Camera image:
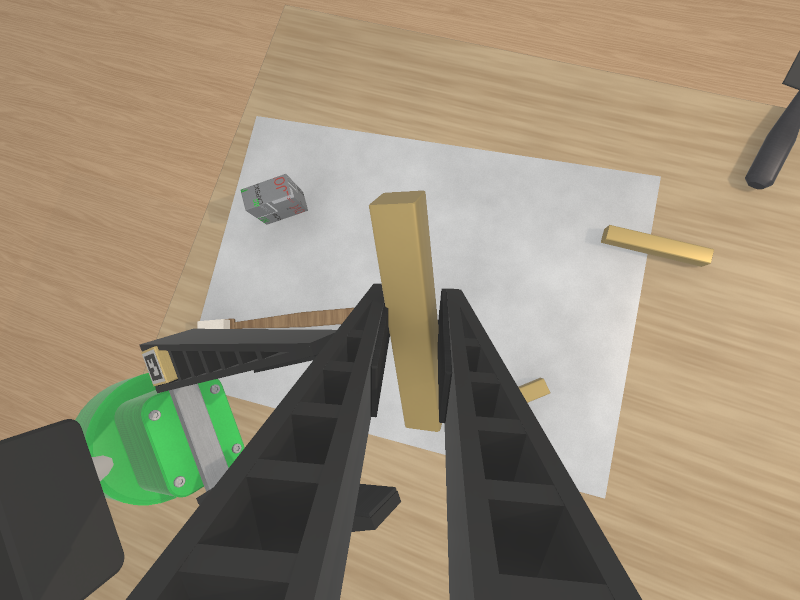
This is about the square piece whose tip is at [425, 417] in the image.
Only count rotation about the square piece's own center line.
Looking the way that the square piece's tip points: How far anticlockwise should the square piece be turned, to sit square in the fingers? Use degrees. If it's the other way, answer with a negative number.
13
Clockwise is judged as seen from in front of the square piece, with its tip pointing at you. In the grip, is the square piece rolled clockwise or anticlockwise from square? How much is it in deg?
13° anticlockwise
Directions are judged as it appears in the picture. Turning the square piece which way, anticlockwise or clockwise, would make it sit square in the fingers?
anticlockwise
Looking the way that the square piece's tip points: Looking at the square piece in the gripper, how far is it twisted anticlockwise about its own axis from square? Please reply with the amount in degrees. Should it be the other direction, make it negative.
-13
